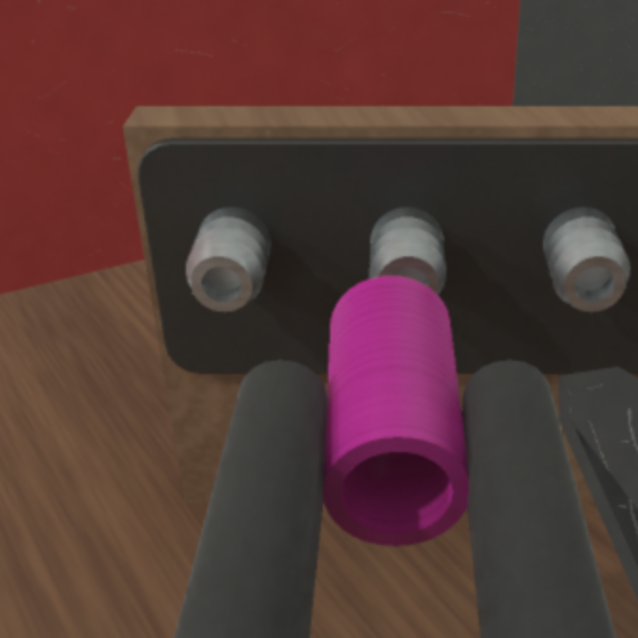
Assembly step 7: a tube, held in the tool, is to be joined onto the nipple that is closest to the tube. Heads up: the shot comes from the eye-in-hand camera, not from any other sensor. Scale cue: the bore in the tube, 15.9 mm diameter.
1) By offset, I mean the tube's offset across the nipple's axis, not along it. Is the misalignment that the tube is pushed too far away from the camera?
No

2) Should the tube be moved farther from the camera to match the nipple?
Yes

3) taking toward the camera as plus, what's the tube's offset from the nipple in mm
+3 mm

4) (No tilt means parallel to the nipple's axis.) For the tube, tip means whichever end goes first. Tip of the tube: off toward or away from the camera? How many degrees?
Toward, 3°

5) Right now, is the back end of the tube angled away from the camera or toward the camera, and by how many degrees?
Away from the camera, 3 degrees

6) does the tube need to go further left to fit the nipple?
no

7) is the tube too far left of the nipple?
yes
